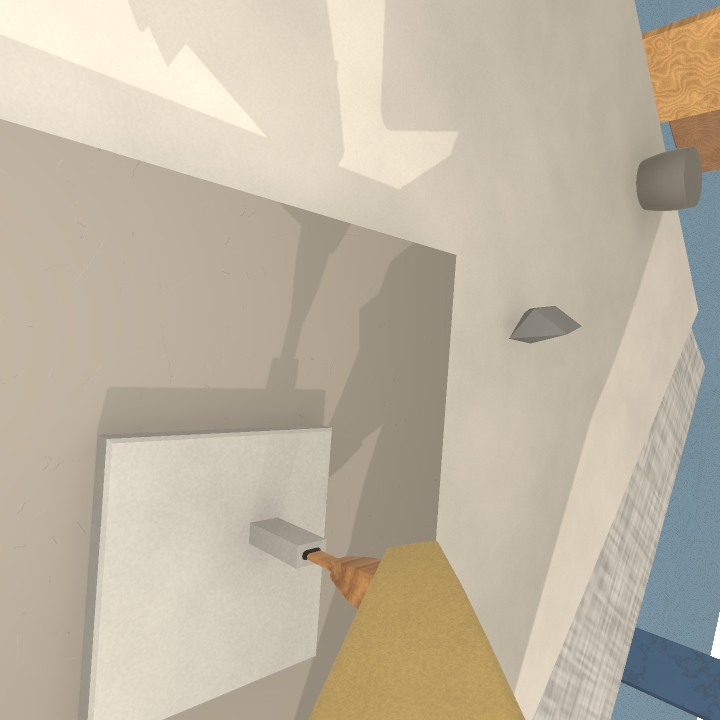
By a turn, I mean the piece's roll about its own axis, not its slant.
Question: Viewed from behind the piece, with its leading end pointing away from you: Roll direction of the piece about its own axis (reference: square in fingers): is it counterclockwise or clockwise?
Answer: clockwise
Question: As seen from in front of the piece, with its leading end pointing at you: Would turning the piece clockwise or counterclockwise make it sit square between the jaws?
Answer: clockwise
